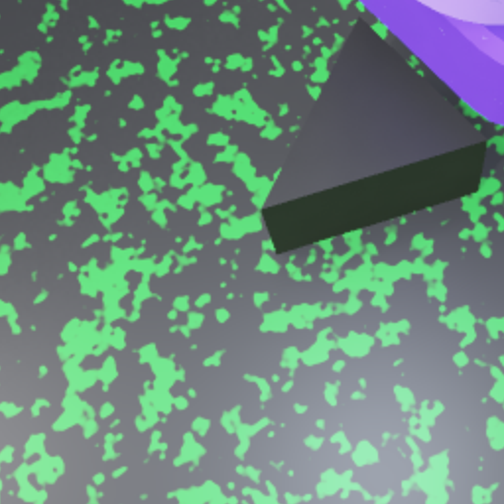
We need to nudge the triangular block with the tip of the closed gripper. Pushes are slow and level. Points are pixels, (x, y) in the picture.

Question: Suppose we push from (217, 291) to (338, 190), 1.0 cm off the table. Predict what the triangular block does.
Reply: It slides along with almost no turn.
